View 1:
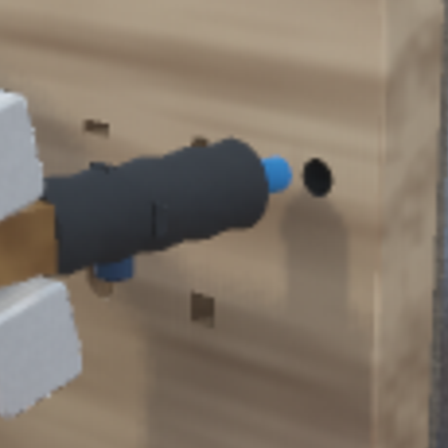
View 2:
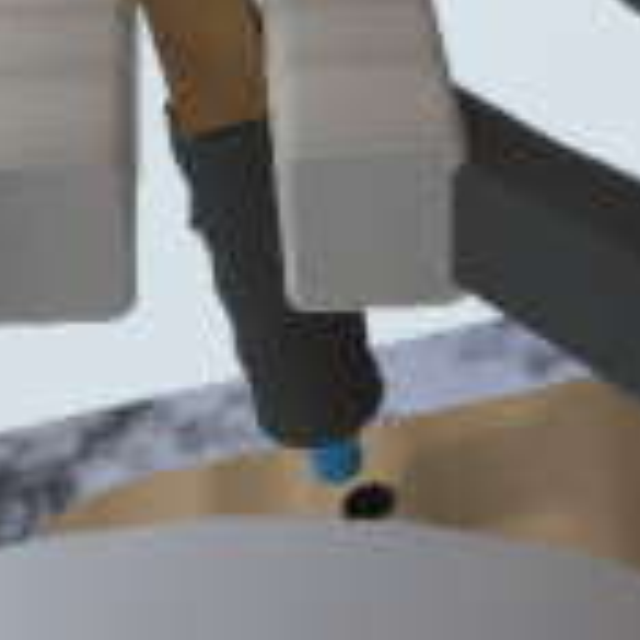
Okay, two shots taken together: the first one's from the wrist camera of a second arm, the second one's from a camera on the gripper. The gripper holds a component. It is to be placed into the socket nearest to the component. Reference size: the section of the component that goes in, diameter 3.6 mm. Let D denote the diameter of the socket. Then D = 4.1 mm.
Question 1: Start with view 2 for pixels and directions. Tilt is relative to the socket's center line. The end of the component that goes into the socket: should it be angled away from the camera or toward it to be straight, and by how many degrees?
Toward the camera, 2°
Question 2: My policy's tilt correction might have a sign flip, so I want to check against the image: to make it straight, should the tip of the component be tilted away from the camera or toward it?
The tip should be tilted toward the camera.
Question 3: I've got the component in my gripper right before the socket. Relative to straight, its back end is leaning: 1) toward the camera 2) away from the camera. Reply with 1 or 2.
1
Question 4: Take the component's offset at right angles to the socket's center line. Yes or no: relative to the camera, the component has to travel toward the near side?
No
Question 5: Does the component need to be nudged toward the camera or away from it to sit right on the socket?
Away from it
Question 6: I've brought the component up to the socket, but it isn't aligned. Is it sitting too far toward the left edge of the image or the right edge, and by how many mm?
The left edge, 1.2 mm
